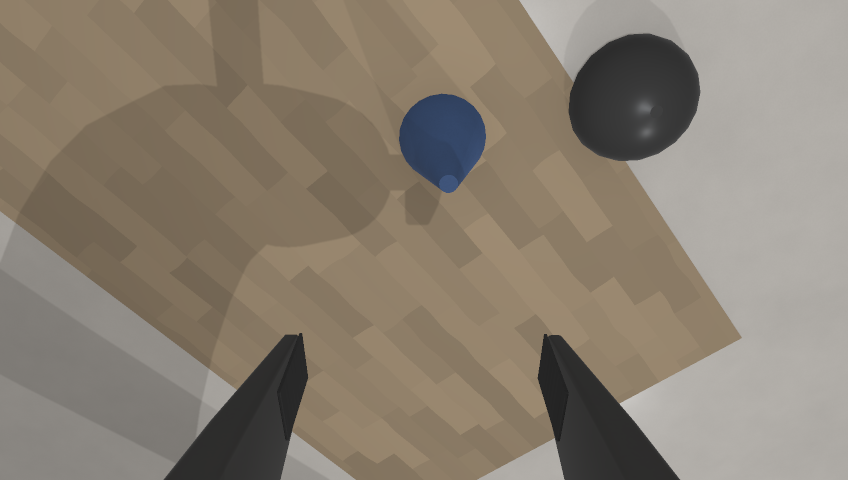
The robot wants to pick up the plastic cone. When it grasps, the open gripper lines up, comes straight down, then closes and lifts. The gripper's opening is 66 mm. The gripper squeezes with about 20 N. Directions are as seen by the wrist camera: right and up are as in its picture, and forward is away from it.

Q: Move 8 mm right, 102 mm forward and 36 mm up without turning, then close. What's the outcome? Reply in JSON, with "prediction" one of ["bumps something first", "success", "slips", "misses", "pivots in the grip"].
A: {"prediction": "misses"}
